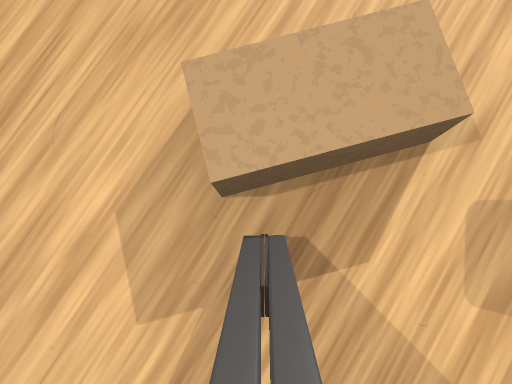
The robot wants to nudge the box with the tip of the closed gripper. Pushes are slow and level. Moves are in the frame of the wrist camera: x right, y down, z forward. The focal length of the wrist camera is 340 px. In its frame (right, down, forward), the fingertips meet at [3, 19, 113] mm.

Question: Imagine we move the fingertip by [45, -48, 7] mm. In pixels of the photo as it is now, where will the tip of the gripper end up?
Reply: [391, 111]

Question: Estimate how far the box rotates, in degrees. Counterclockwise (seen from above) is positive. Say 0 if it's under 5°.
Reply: 19

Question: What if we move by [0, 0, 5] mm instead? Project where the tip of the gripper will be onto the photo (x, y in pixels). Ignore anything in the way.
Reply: [263, 246]

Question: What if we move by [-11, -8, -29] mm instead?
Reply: [221, 235]
